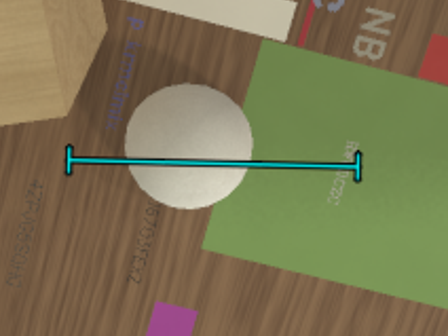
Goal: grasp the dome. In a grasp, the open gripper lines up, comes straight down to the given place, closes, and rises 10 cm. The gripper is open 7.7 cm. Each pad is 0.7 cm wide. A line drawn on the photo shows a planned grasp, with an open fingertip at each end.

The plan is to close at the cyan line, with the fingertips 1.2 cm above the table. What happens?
It slips out of the fingers as they lift.
